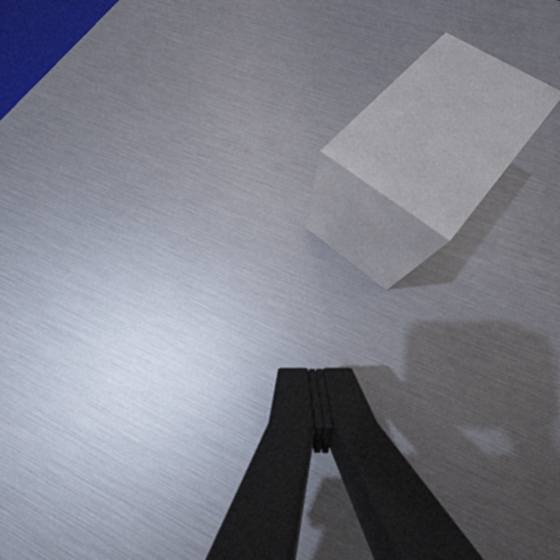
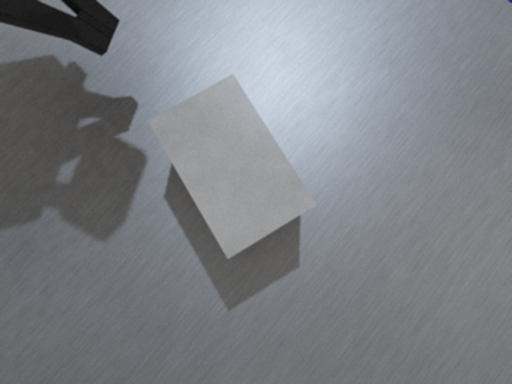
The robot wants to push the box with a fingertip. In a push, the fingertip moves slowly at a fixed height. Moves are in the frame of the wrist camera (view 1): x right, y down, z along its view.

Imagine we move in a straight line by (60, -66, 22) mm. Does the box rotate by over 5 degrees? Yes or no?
Yes

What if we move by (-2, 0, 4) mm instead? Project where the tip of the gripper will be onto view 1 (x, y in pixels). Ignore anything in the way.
(305, 375)

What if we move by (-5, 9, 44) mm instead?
(291, 365)

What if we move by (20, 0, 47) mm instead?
(344, 344)

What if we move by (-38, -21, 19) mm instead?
(203, 304)

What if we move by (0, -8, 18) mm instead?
(308, 341)

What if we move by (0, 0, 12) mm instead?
(309, 367)

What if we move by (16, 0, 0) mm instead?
(367, 380)

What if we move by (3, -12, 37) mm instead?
(311, 320)
